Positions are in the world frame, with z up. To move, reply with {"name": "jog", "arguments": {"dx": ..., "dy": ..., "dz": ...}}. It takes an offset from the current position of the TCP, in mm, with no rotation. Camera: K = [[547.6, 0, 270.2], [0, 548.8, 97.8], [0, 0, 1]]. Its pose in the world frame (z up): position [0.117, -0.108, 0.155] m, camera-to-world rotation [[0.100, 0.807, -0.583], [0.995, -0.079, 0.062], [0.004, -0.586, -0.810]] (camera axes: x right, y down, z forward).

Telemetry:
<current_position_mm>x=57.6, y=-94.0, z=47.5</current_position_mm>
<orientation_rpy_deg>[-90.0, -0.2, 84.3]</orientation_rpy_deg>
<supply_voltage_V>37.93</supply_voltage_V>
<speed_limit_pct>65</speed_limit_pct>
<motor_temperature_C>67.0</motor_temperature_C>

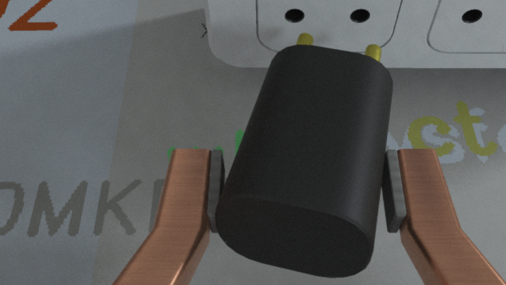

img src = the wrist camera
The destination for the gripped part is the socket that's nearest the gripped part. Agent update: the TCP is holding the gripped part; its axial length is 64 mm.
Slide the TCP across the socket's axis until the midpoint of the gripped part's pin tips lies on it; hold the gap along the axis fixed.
{"name": "jog", "arguments": {"dx": -0.3, "dy": -2.8, "dz": -0.1}}
